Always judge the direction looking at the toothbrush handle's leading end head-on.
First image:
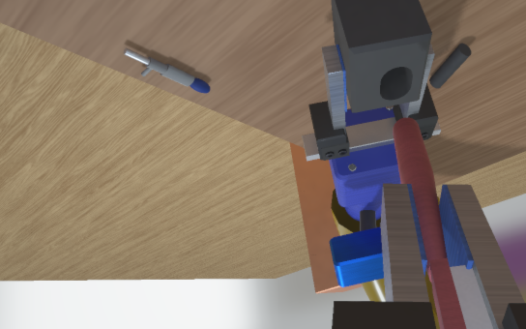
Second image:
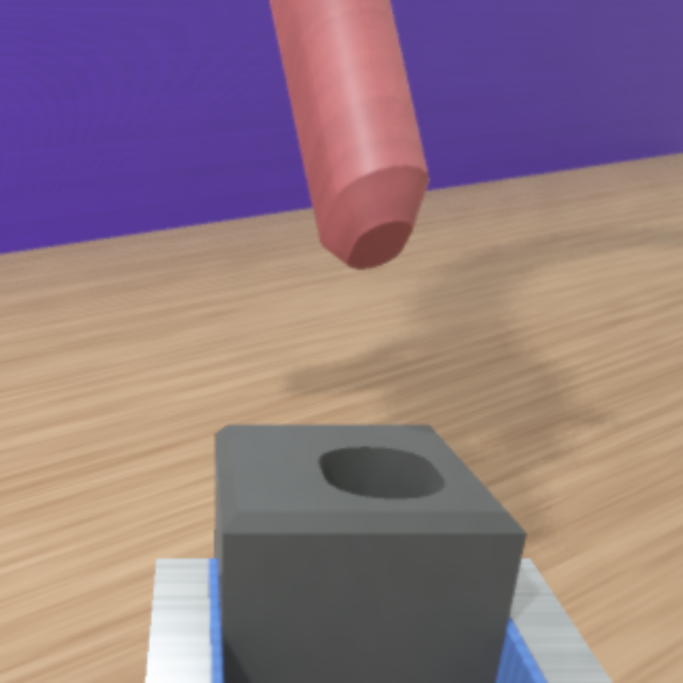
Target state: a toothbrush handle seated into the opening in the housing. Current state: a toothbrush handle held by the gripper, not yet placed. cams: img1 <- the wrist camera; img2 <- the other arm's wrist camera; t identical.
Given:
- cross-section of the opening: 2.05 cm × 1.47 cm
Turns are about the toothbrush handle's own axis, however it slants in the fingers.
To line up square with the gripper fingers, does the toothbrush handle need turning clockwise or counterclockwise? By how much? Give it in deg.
11° counterclockwise
